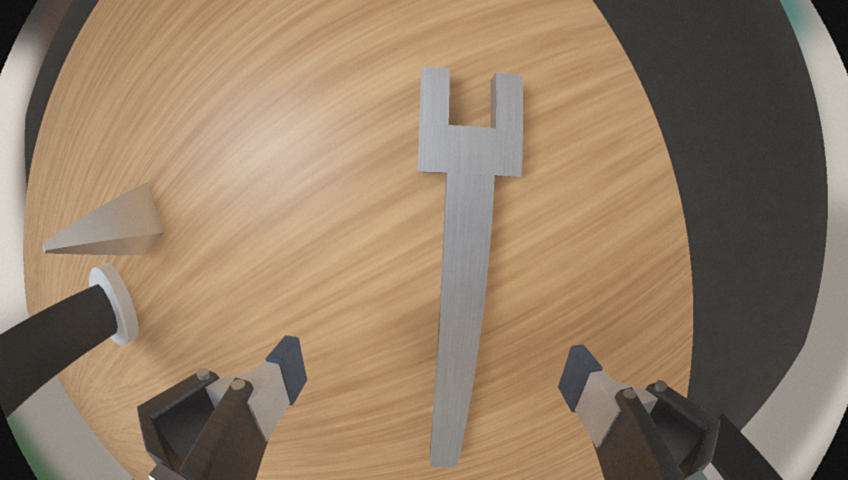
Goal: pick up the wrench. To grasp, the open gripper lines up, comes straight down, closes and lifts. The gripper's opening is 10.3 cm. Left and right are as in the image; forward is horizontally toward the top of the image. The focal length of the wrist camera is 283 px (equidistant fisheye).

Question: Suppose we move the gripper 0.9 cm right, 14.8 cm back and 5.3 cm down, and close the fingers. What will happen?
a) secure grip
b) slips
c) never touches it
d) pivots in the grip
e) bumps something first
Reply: d

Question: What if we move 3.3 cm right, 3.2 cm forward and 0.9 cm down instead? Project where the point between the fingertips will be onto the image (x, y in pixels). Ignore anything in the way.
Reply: (528, 282)

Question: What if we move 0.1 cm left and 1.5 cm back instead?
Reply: (431, 400)

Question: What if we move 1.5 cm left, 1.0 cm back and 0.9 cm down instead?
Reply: (399, 376)

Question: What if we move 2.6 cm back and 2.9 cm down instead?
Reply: (434, 376)

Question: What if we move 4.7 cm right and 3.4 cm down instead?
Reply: (529, 324)

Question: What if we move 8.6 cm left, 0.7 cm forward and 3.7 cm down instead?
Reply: (272, 302)

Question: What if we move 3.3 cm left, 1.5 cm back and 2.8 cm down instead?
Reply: (366, 357)
